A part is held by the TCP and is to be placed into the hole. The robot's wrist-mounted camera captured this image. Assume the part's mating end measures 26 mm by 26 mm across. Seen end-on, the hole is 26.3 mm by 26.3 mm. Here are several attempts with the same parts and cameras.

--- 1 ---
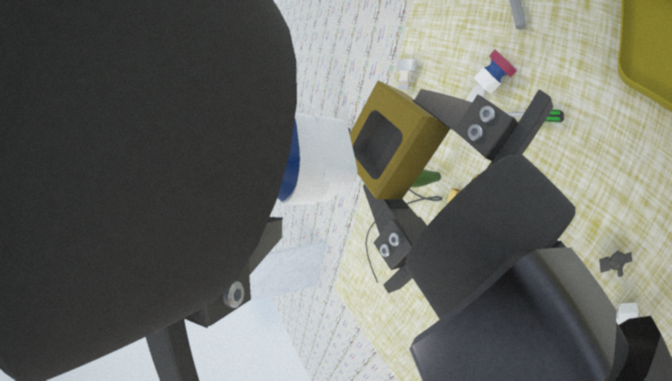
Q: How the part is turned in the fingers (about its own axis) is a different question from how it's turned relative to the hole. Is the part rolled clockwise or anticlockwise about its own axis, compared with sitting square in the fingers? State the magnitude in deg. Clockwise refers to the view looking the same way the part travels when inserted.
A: Anticlockwise, 20.6 degrees
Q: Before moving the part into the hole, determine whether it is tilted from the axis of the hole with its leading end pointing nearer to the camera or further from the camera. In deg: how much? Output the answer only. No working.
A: Nearer, 5.2 degrees
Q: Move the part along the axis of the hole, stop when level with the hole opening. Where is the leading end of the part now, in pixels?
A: x=378, y=167
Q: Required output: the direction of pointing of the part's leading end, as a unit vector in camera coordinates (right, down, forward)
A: [0.86, 0.02, 0.50]
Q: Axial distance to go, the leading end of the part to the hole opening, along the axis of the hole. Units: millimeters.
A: 24.0 mm

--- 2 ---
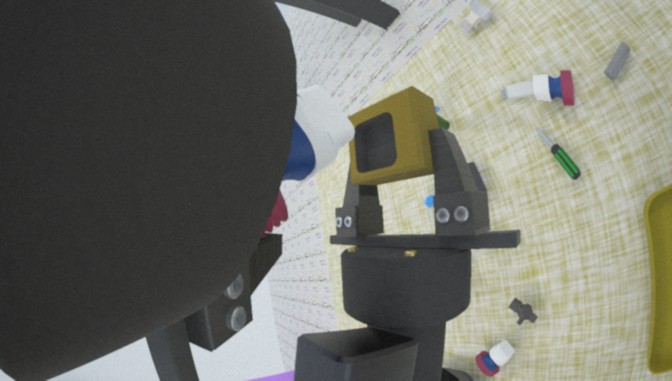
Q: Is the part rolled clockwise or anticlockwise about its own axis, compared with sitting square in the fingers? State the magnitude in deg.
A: Anticlockwise, 20.7 degrees
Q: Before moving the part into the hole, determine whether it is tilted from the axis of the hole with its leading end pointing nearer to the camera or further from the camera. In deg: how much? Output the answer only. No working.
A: Further, 14.1 degrees
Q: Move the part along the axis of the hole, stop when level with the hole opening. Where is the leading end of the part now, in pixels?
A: x=372, y=135
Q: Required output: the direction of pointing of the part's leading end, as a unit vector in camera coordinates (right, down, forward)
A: [0.65, -0.50, 0.57]
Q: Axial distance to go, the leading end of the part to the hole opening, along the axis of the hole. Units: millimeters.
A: 29.3 mm

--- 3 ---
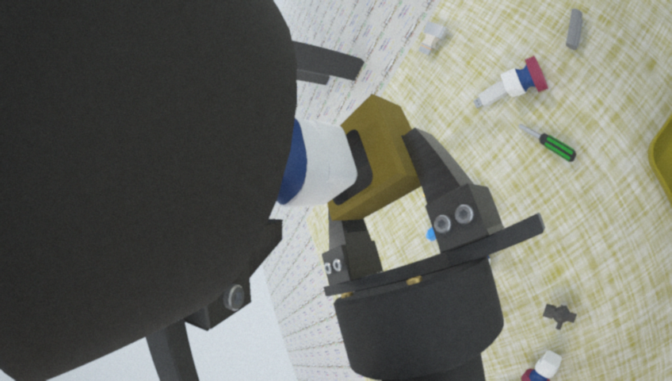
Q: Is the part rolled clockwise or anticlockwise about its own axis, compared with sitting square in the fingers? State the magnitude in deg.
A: Anticlockwise, 24.7 degrees
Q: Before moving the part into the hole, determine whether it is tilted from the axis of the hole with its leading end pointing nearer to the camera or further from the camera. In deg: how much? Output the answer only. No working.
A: 0.0 degrees
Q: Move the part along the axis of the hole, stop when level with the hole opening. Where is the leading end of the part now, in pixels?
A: x=345, y=167
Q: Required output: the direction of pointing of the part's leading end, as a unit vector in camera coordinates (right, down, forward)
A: [0.78, 0.03, 0.62]
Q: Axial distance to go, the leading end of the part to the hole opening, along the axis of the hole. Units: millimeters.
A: 7.2 mm

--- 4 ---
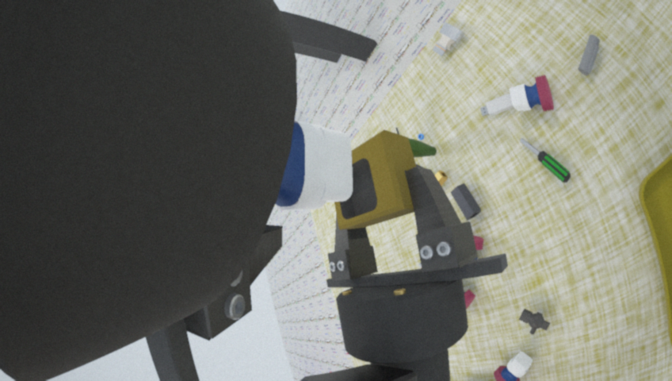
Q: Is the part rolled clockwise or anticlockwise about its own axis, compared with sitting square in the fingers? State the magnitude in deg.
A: Anticlockwise, 4.4 degrees
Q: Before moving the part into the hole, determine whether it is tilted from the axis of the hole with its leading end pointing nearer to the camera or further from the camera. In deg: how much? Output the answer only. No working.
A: 0.0 degrees
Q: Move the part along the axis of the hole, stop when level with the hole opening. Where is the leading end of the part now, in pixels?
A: x=372, y=174
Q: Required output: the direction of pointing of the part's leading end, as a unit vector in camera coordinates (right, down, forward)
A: [0.78, 0.03, 0.62]
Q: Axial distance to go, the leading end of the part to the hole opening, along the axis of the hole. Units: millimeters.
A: 23.9 mm

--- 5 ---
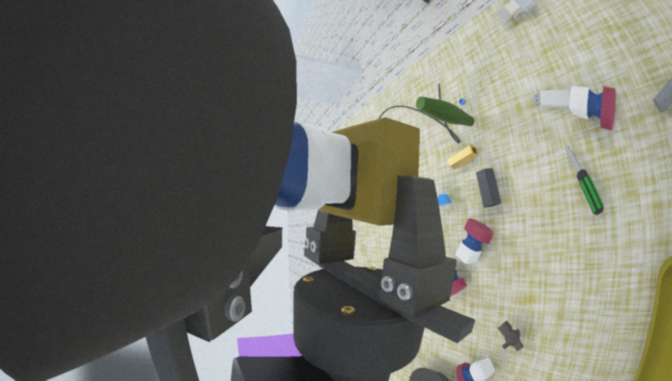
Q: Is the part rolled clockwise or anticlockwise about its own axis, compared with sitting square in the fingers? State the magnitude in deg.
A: 0.0 degrees
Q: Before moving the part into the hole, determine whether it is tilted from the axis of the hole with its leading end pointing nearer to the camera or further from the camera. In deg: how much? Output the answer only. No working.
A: Further, 11.5 degrees
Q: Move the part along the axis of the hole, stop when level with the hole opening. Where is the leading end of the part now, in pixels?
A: x=338, y=171
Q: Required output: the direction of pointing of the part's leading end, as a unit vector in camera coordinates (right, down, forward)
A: [0.72, 0.03, 0.69]
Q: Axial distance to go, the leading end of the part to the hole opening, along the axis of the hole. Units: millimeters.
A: 4.9 mm

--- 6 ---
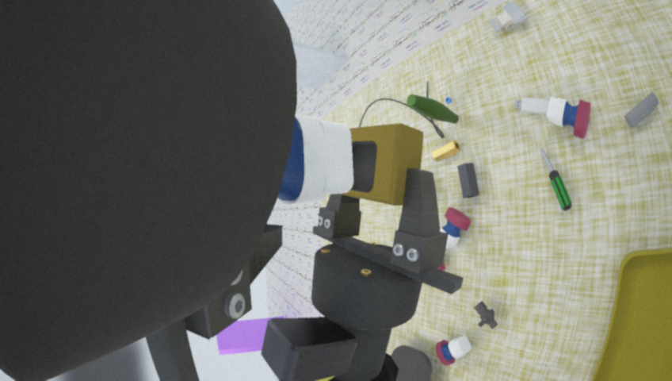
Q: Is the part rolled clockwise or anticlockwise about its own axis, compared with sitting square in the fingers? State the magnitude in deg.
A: 0.0 degrees
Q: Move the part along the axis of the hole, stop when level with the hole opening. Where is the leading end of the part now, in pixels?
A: x=379, y=167
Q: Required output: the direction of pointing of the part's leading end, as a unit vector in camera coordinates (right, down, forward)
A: [0.80, -0.05, 0.60]
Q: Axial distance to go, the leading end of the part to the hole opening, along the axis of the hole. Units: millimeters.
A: 28.0 mm

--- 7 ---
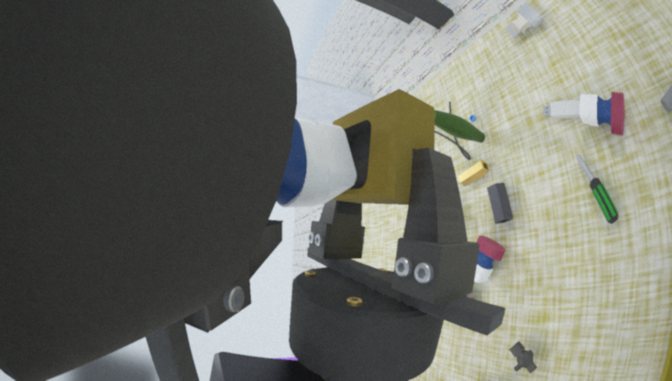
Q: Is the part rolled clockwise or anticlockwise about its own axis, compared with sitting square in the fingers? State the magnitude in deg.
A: Anticlockwise, 22.0 degrees
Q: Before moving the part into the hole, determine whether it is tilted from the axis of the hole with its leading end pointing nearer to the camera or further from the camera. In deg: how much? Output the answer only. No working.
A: Further, 9.6 degrees
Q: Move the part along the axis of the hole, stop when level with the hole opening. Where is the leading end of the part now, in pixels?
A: x=340, y=168
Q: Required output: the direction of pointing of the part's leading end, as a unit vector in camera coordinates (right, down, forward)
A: [0.78, 0.03, 0.62]
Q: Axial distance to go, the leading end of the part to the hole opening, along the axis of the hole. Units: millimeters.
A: 4.3 mm

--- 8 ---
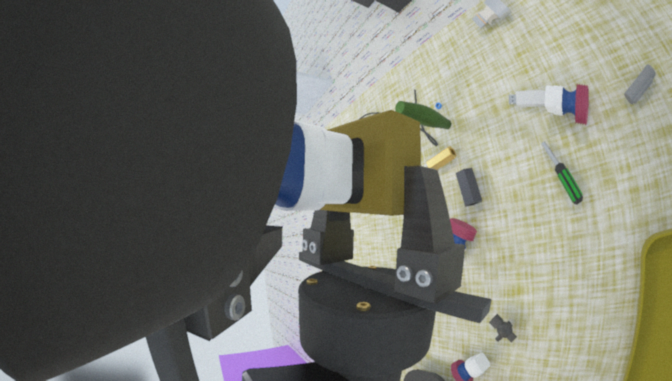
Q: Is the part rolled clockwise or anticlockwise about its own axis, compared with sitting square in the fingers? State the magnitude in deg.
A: 0.0 degrees
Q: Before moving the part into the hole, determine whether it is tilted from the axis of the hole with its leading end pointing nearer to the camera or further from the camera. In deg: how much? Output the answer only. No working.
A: 0.0 degrees
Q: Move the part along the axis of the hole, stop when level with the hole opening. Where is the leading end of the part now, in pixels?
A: x=341, y=171
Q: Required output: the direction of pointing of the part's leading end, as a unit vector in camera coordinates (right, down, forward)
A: [0.78, 0.03, 0.62]
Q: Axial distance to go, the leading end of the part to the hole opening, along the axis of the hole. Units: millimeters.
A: 5.4 mm
